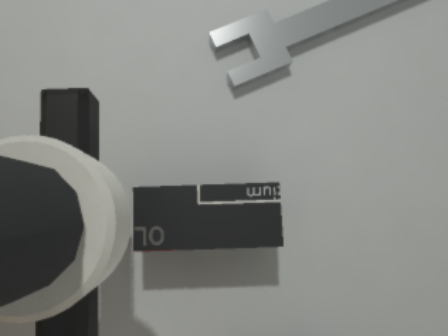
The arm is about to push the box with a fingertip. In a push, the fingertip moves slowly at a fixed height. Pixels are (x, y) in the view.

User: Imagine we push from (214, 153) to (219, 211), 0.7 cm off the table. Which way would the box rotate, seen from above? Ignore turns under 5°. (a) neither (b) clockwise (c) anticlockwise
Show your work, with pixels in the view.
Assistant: In the view, it goes mostly down.
The center of mass is at (206, 216).
The push's line passes right of the center of mass.
Pushing down, right of the center of mass, turns it clockwise.
Answer: b
